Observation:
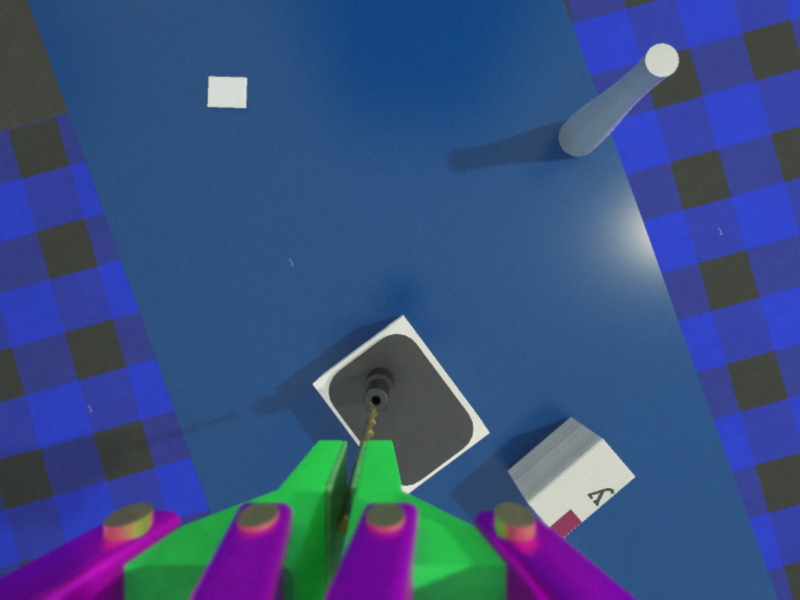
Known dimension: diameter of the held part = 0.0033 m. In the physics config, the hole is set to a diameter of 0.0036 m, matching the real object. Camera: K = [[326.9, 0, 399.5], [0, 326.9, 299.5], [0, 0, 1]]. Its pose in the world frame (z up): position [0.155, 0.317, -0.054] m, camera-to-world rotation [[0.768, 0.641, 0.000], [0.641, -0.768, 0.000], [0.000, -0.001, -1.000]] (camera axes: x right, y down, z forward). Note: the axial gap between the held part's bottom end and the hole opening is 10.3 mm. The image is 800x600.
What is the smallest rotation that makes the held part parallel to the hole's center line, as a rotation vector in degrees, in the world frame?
[0, 0, 0]

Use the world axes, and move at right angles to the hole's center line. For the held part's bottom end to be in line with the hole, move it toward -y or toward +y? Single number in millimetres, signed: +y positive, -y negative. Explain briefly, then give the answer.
Move to the right ≈ -0.1 mm, along [0.90, 0.45, 0.00]
Move further from the camera ≈ 0.0 mm, along [0.45, -0.90, 0.00]
y: -0.1 × 0.45 + 0.0 × -0.9 = 0.0 mm
So: 0.0

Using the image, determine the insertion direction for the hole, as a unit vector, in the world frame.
[0.00, 0.00, -1.00]

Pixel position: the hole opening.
(375, 401)

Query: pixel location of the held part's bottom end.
(374, 410)

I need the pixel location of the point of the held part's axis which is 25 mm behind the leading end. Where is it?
(366, 441)

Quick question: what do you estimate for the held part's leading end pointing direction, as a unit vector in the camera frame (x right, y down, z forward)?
[0.00, 0.00, 1.00]

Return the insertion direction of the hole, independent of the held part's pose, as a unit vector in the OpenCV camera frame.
[0.00, 0.00, 1.00]

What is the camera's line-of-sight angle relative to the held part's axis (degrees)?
19

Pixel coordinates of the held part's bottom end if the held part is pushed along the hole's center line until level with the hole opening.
(376, 401)

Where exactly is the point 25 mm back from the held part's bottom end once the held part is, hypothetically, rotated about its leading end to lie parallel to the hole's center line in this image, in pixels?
(366, 441)

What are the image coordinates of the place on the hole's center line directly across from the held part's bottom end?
(373, 410)

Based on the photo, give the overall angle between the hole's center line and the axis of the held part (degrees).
0
